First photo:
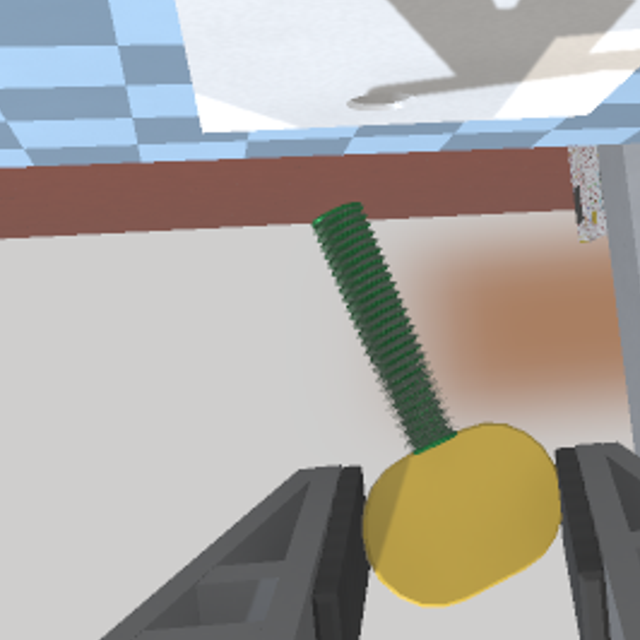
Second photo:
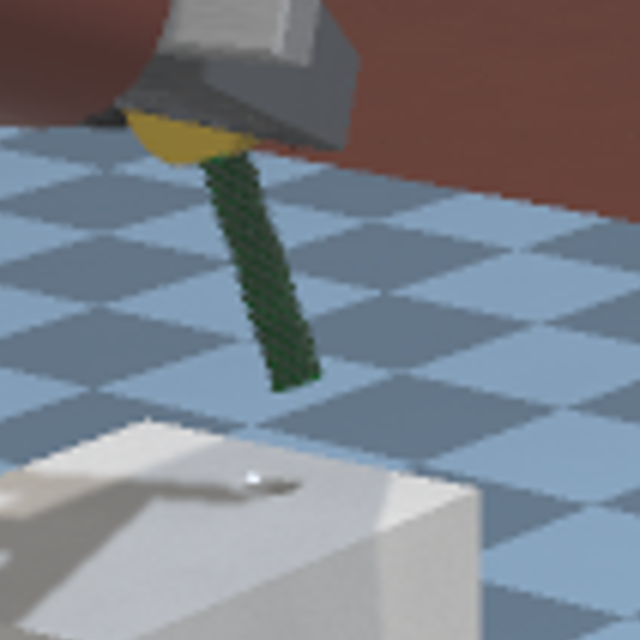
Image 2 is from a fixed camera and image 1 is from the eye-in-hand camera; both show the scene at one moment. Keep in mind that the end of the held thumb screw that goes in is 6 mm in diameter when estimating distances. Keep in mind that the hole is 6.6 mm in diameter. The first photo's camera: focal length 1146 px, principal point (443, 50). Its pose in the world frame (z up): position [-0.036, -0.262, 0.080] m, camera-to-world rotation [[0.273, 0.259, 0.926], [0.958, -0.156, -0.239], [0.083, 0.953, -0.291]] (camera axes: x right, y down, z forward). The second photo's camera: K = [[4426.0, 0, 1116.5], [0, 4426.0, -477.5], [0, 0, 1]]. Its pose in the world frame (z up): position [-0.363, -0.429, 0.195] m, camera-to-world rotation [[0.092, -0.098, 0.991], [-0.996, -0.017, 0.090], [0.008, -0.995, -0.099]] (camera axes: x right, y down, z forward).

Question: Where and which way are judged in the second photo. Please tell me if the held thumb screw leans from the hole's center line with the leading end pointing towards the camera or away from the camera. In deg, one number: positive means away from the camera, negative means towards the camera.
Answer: -9
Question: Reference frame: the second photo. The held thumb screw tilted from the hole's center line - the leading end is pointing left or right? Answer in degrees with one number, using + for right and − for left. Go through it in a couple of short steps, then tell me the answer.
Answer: Leading end at (299, 384)
20 mm back along its center line: (239, 201)
If it were straight, that would be at (296, 195)
The difference has a component of 58.1 px left
At about 9.82 px/mm, that's 58.1 / 9.82 = 5.9 mm
Its tail end leans asin(5.9 / 20) = 17° that way, so its leading end points right
So: +17
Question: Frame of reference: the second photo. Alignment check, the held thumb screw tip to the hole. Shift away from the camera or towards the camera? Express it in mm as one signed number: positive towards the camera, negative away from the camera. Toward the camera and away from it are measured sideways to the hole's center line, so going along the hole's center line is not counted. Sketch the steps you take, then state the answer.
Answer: The second photo: leading end at (299, 384), hole at (266, 485)
The first photo: leading end at (335, 213), hole at (381, 102)
Let g be the gap along the axis, d the offset away from the second photo's camera, and s the offset to the right in the second photo
s ≈ 3.5 mm
In the second photo it looks 10.1 mm out along the axis: 0.95 g + 0.3 d = 10.1
In the first photo it looks -5.6 mm across the axis (right is positive): 0.56 d - 0.83 s = -5.6
Solving: g = 12.2 mm, d = -4.8 mm
So: -4.8
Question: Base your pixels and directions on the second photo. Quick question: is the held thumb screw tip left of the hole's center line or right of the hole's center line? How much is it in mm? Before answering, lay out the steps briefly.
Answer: Leading end at (299, 384), hole at (266, 485)
Gap along the axis ≈ 12.2 mm
Pushed straight in, it lands at (300, 498)
Its miss has a component of 33.6 px right
Scale that way ≈ 9.73 px/mm
Offset = 33.6 / 9.73 = 3.5 mm
So: 3.5 mm right
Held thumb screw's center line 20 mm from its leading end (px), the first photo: (412, 395)
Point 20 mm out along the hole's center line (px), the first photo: (394, 286)
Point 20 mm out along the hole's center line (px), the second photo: (264, 299)
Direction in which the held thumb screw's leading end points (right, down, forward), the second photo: [0.31, 0.95, 0.00]
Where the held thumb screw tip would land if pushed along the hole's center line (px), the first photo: (329, 100)
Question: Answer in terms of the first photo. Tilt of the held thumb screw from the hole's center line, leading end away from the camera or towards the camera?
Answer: Away
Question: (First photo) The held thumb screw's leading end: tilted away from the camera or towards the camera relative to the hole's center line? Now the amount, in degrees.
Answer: 3 degrees away
